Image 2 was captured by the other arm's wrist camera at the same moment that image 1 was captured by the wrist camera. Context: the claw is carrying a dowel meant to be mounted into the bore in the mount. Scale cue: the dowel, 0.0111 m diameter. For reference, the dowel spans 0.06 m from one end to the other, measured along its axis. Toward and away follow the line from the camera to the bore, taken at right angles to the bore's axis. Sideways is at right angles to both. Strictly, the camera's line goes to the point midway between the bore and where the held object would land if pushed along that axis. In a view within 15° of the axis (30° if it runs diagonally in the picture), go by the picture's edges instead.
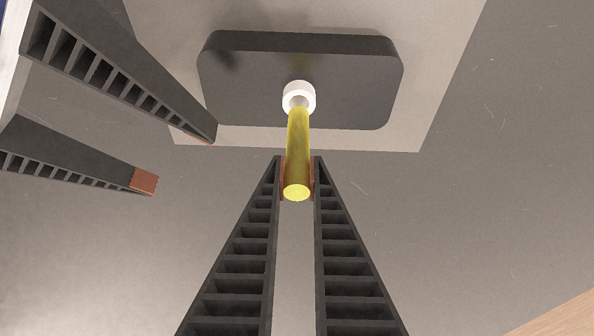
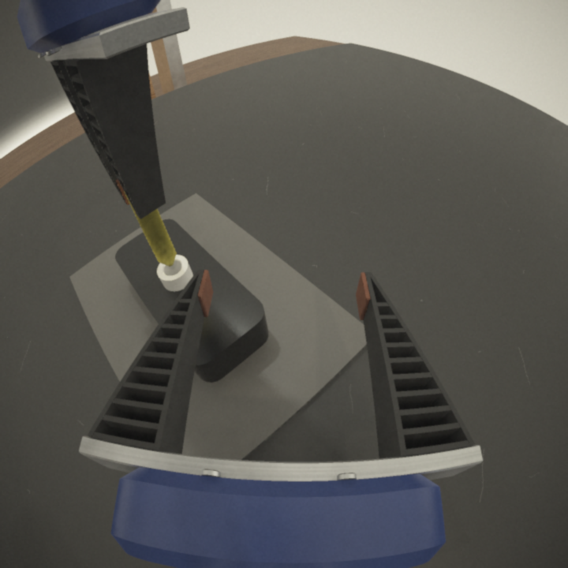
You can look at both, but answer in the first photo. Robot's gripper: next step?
It's lined up and straight, so push it straight in.
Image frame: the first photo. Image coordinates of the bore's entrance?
x=298, y=104
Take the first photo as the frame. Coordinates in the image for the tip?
x=298, y=107
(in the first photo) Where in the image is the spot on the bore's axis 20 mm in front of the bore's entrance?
x=298, y=127
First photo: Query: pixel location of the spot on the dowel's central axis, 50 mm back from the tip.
x=297, y=175
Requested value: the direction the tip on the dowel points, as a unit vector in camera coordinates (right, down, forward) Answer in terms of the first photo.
[0.02, -0.73, 0.69]
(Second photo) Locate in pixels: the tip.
x=170, y=263
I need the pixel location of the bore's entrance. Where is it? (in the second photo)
x=172, y=267
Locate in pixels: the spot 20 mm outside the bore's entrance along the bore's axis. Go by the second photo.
x=160, y=243
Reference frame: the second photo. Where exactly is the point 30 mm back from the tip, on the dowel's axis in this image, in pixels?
x=152, y=224
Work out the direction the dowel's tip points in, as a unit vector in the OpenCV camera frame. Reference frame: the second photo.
[0.05, 0.60, 0.80]
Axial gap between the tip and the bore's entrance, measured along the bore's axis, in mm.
3 mm
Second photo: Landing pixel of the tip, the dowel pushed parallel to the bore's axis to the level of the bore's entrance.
x=172, y=267
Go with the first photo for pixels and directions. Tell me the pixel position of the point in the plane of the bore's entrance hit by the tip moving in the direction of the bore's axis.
x=298, y=104
